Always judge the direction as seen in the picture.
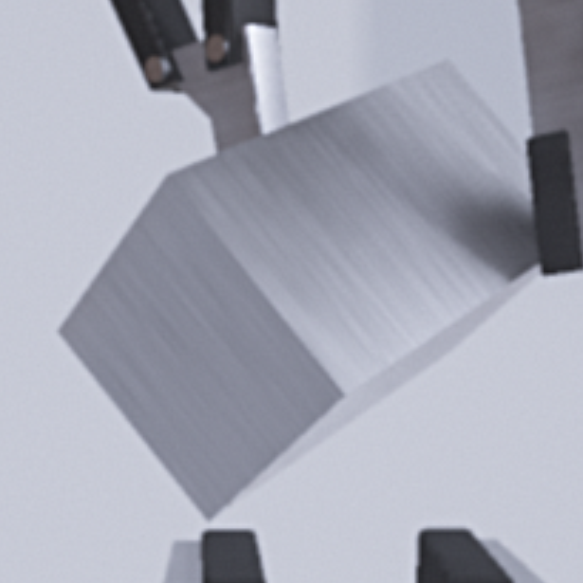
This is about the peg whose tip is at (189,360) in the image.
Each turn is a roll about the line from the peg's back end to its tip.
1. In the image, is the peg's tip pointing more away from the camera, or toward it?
toward

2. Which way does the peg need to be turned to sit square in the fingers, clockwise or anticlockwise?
clockwise

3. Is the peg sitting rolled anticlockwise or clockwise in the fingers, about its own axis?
anticlockwise
